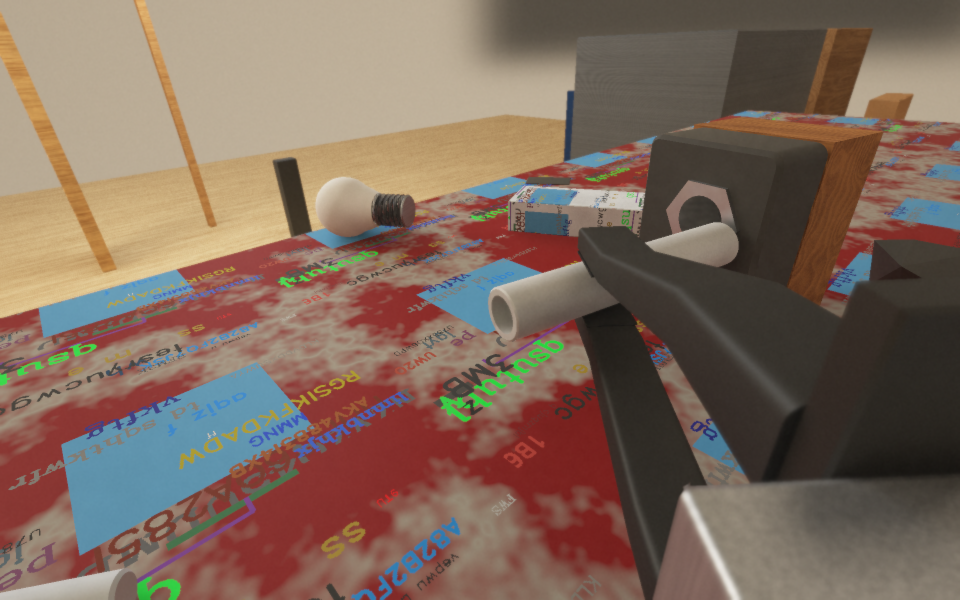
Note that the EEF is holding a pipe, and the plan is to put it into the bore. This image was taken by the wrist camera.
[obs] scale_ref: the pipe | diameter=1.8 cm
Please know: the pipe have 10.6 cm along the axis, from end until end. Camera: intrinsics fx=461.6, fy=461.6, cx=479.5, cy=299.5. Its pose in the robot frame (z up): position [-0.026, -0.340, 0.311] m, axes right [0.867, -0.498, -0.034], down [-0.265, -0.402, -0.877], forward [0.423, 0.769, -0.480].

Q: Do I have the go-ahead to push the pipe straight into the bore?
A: No. Shift the pipe 11.9 mm up in the image and 7.7 mm farther from the camera. Then slide it straight in.

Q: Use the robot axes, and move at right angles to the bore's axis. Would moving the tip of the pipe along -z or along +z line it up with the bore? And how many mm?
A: 6.0 mm +z

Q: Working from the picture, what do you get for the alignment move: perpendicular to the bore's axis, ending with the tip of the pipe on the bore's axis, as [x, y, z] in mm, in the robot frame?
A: [0.0, 12.9, 6.0]

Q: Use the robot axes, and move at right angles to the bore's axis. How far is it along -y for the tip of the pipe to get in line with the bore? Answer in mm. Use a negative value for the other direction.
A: -12.9

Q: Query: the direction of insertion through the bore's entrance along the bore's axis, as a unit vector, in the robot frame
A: [1.00, 0.00, 0.00]

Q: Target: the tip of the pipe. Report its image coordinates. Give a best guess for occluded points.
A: [717, 243]

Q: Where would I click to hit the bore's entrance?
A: [699, 220]

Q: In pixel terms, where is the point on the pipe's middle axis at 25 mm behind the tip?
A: [676, 257]

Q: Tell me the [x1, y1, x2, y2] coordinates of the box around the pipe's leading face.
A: [698, 222, 738, 265]

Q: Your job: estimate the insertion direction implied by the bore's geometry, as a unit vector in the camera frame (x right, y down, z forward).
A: [0.87, -0.26, 0.42]

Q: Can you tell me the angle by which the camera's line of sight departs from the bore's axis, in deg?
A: 38

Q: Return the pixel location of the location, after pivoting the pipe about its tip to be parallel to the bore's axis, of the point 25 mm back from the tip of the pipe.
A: [676, 257]

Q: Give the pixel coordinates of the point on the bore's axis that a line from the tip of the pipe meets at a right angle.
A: [694, 221]

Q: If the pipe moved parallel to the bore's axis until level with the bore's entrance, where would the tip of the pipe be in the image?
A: [722, 242]

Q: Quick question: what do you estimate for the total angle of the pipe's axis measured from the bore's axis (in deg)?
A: 0
